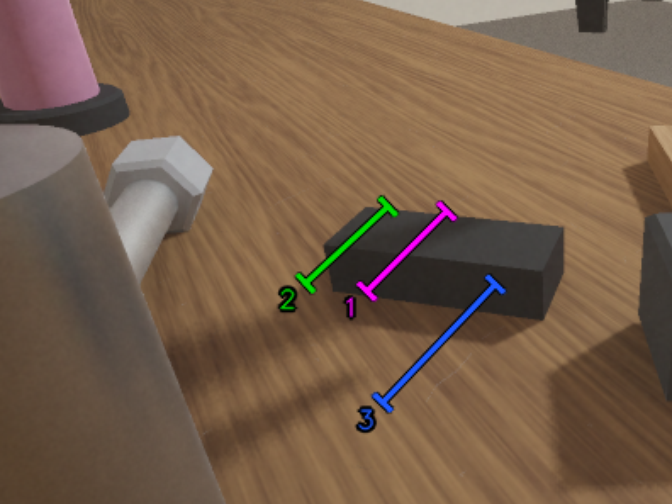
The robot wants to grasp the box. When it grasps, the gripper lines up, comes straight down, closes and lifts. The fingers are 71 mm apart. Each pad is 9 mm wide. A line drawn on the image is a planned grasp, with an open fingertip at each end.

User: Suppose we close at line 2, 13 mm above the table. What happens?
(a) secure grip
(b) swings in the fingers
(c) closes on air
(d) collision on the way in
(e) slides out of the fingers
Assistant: a
